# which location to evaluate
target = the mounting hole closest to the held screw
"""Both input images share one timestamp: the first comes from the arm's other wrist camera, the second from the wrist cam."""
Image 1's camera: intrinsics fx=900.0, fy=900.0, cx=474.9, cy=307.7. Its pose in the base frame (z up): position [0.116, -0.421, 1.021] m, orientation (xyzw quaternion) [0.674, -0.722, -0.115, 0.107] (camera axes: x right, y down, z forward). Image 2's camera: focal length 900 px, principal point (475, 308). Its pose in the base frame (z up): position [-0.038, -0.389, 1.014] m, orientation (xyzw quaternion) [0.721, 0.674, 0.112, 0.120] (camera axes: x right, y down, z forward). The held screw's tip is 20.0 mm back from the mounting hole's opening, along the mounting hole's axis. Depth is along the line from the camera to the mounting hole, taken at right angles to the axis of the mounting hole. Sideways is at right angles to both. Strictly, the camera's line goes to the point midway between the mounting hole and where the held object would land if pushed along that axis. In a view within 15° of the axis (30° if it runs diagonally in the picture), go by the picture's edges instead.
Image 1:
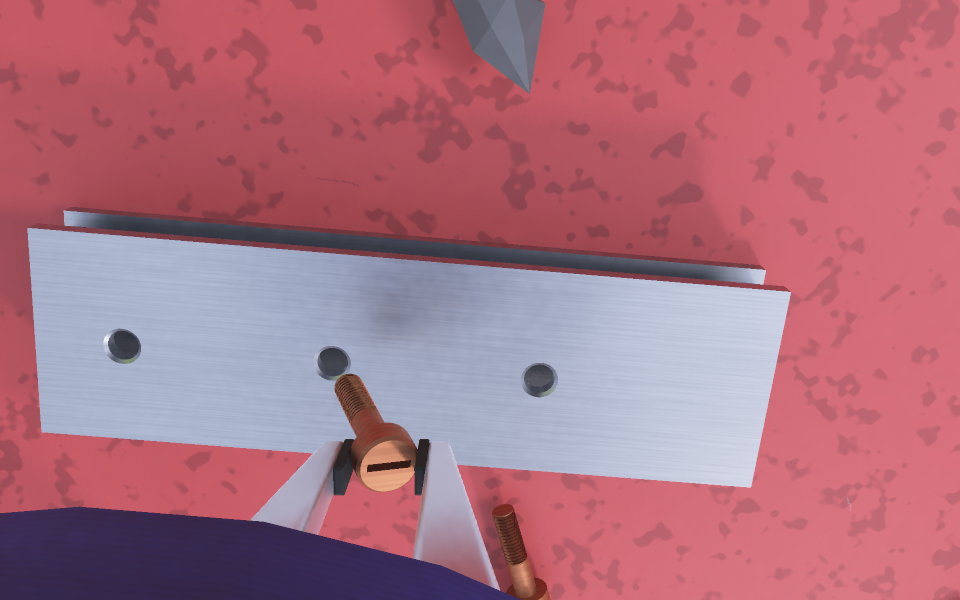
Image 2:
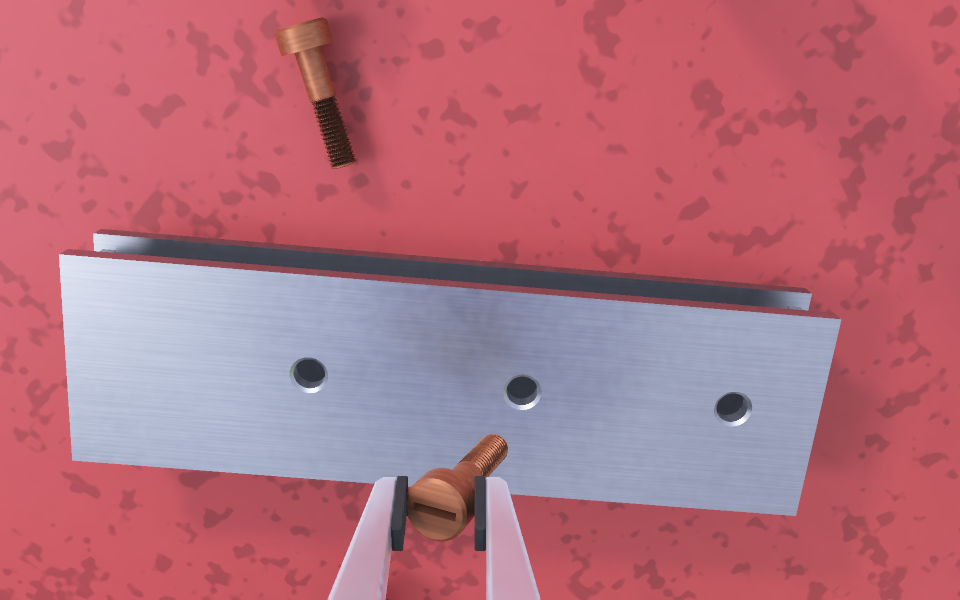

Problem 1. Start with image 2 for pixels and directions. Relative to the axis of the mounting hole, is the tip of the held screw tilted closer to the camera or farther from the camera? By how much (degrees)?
8° farther
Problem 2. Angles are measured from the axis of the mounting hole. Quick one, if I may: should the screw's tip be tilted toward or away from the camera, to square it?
Toward
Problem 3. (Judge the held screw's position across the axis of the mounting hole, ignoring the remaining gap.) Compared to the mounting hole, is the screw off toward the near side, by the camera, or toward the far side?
Toward the far side, 2.4 mm.
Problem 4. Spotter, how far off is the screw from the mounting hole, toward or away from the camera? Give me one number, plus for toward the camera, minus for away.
-2.4 mm
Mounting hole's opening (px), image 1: (332, 363)
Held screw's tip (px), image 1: (348, 386)
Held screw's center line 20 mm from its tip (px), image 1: (373, 435)
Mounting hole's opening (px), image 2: (522, 392)
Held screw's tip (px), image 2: (494, 447)
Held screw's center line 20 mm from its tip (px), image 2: (457, 486)
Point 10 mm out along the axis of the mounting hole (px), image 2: (524, 412)
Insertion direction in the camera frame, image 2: [0.00, -0.32, 0.95]
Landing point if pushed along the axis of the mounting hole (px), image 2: (492, 404)
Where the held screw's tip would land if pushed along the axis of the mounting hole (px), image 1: (360, 350)
